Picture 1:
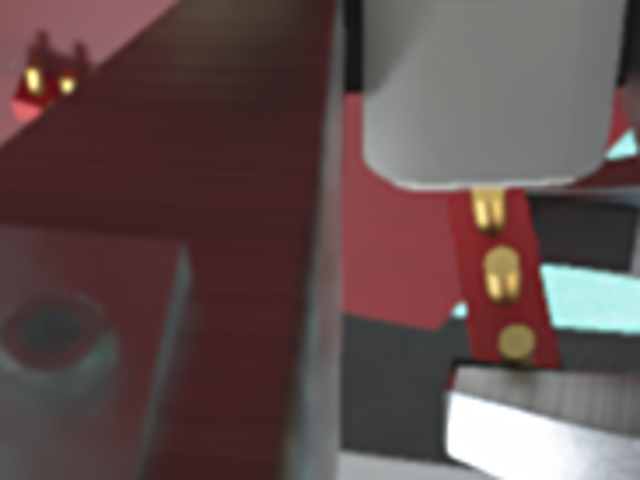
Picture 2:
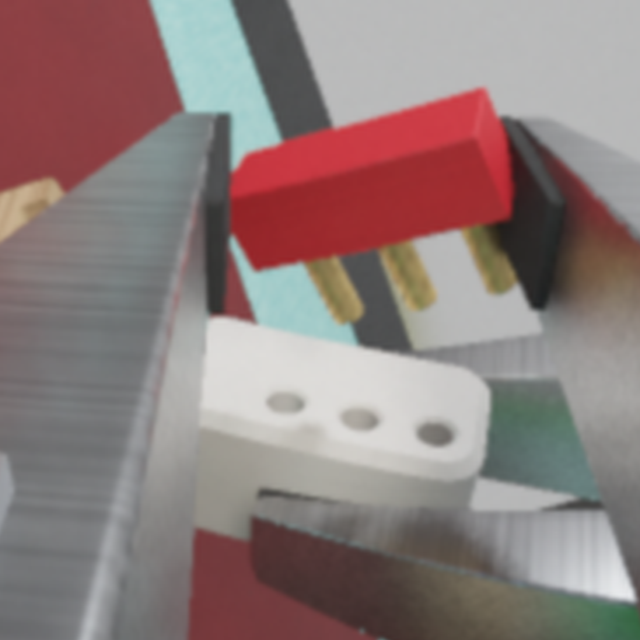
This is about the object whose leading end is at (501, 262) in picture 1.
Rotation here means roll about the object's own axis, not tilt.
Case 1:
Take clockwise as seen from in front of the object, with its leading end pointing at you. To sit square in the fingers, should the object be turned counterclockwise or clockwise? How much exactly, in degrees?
19° clockwise
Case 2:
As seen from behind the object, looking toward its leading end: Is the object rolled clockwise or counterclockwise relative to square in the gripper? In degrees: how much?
19° clockwise
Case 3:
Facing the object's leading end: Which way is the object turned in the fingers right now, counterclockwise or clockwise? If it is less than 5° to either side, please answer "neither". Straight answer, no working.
Counterclockwise
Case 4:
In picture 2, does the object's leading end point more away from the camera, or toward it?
Away
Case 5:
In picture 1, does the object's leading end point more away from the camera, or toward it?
Toward
